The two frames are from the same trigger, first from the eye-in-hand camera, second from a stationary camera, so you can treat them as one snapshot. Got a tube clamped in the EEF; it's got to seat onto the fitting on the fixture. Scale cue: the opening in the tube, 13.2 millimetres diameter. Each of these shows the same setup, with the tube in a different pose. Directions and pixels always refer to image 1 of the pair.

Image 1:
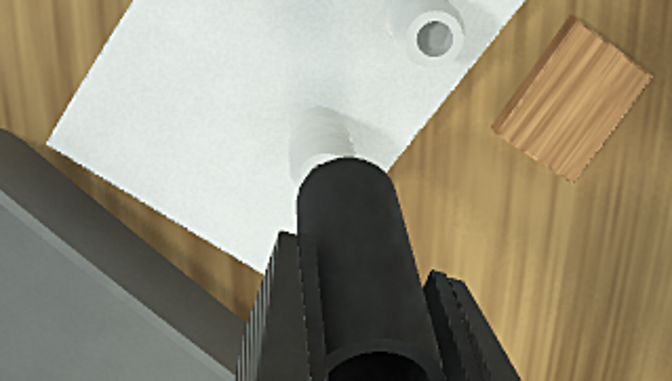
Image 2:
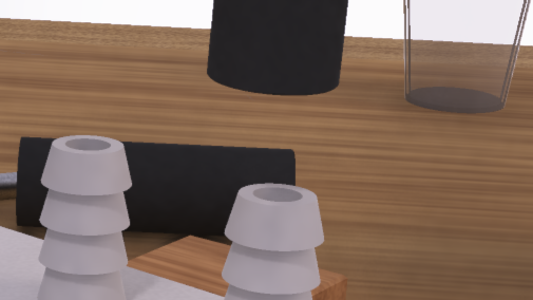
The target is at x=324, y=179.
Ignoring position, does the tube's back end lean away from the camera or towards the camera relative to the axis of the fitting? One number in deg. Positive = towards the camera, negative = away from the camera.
-1

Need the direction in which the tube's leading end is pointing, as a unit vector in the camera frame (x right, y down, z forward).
[-0.02, -0.51, 0.86]

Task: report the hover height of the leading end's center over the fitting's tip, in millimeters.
14

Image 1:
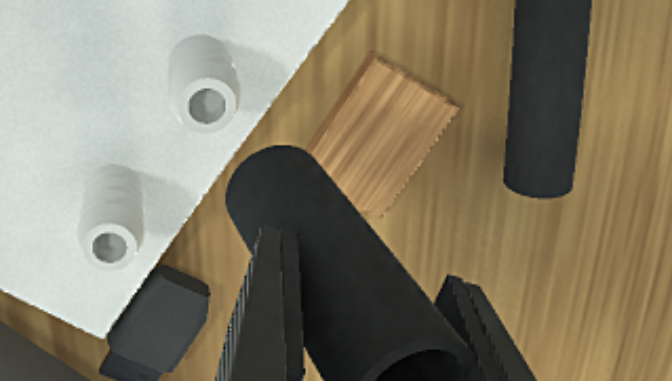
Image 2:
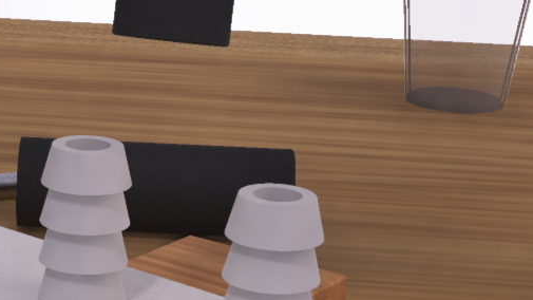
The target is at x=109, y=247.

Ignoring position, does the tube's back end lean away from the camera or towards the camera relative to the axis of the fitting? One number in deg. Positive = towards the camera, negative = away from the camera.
-4

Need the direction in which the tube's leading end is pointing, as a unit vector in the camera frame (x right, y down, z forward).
[-0.35, -0.54, 0.76]

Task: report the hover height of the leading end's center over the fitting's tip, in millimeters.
13

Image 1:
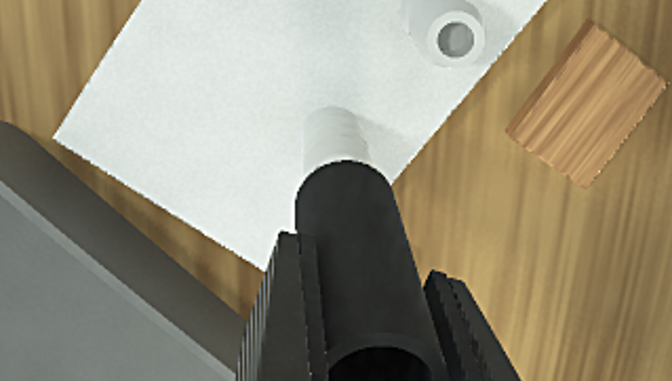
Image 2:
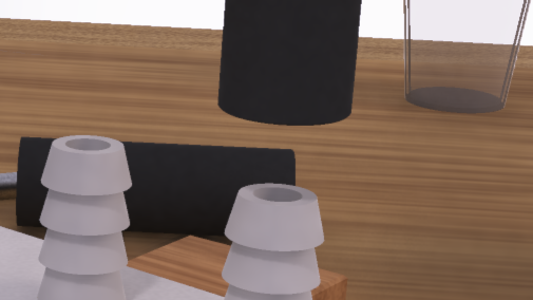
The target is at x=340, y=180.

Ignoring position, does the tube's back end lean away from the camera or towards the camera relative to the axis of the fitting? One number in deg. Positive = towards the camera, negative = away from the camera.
0

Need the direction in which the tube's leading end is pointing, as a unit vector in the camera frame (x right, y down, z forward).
[-0.03, -0.49, 0.87]

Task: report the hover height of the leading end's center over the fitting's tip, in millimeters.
11
